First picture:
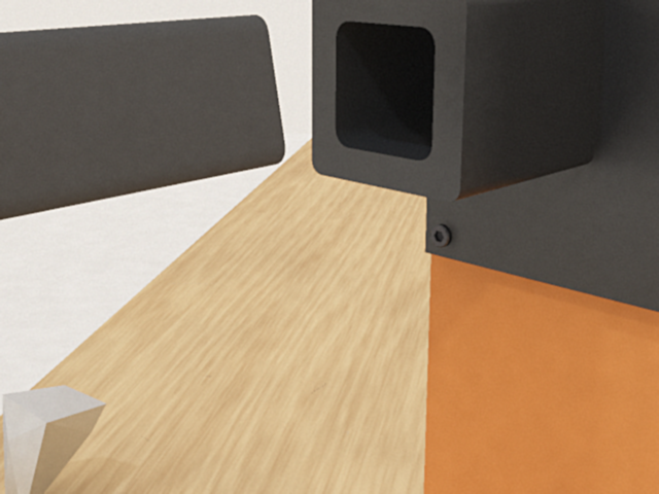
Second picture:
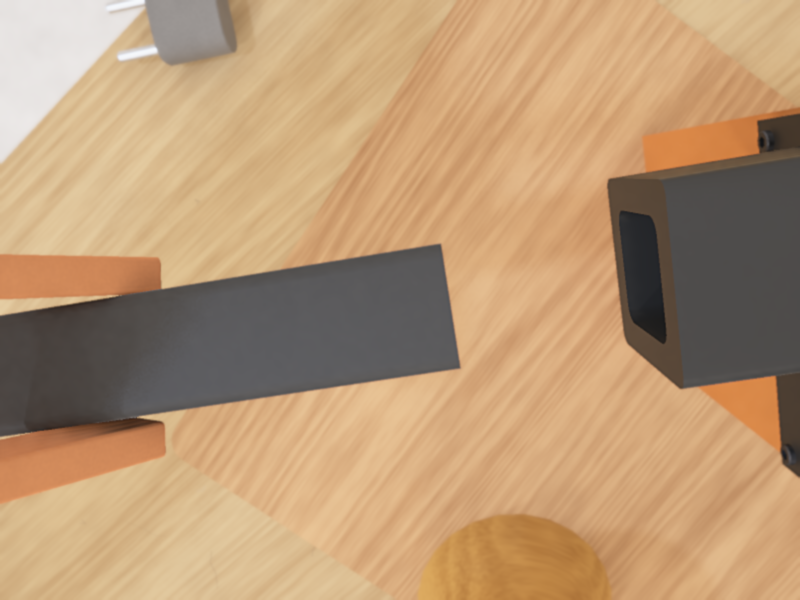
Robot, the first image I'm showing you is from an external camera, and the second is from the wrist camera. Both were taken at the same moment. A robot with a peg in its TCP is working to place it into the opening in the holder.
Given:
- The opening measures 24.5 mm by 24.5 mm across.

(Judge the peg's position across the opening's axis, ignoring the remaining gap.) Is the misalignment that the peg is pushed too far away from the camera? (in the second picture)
No

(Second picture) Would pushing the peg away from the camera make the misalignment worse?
No

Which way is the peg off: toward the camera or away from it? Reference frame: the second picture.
Toward the camera, 2.8 mm.
